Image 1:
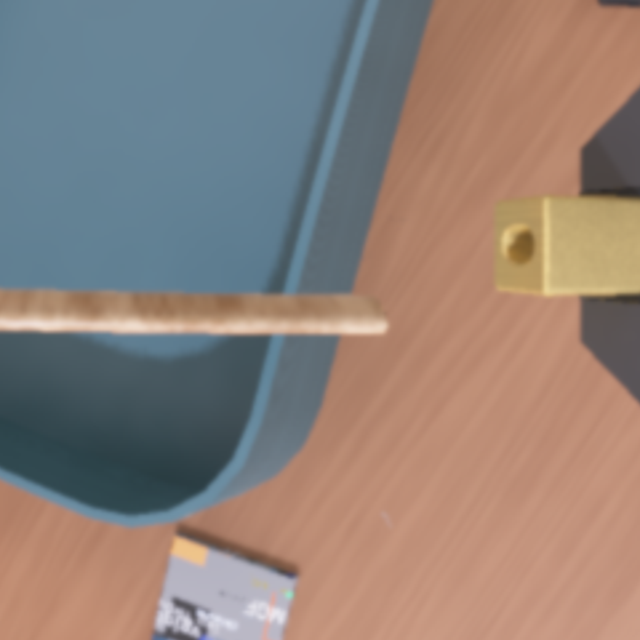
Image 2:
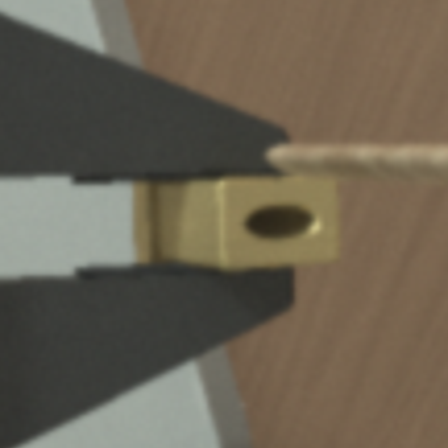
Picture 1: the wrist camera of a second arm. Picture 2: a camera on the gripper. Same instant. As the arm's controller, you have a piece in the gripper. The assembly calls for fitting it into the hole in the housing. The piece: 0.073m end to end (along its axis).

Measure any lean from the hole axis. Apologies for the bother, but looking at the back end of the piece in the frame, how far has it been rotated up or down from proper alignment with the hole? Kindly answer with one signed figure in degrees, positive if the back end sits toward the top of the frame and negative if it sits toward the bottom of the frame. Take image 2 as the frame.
-2°

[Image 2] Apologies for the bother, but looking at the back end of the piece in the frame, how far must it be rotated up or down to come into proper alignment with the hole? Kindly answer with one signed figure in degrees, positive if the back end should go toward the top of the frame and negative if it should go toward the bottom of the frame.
+2°

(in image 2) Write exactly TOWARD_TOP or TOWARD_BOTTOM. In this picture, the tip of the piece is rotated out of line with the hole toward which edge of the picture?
TOWARD_TOP

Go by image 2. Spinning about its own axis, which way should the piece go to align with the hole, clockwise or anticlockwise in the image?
It should go anticlockwise.

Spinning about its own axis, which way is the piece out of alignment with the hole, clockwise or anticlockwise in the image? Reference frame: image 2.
It's out clockwise.

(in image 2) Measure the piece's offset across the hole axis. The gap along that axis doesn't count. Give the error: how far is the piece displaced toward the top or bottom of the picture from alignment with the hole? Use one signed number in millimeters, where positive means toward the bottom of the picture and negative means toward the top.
-6.9 mm

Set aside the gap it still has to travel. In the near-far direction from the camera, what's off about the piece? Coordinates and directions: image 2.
It's too near the camera.

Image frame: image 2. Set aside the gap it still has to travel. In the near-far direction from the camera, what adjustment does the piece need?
Move it farther from the camera.
